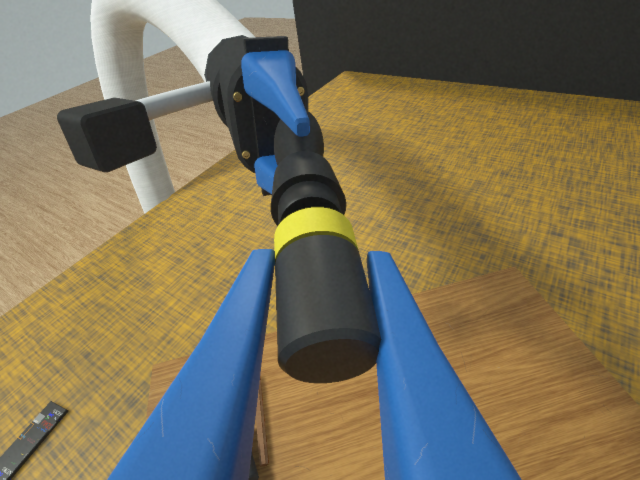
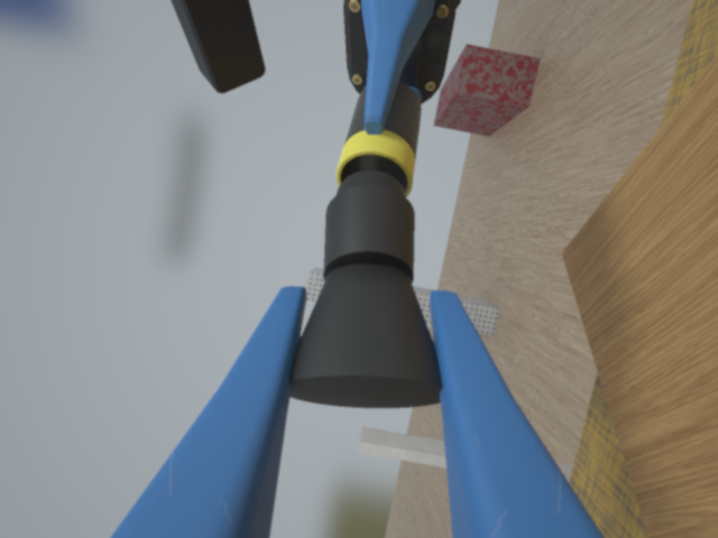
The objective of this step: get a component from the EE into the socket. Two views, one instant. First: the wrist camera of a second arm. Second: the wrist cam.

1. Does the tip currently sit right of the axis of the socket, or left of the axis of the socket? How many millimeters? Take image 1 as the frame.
left, 0.2 mm
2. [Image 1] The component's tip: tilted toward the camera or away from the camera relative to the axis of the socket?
toward
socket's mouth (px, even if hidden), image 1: [314, 237]
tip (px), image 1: [311, 223]
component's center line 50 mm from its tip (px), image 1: [301, 163]
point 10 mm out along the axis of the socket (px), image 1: [311, 218]
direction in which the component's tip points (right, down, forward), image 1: [0.11, 0.61, -0.79]
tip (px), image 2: [370, 195]
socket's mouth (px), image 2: [373, 182]
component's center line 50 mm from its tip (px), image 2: [366, 330]
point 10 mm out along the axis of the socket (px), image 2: [369, 202]
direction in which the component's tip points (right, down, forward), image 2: [0.04, -0.82, 0.57]
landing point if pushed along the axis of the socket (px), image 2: [373, 181]
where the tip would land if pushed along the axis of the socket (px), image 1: [313, 237]
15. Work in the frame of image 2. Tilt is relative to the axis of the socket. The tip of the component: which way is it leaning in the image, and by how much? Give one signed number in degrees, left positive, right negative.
7.2°
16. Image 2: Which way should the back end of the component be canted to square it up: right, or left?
It should be canted left.
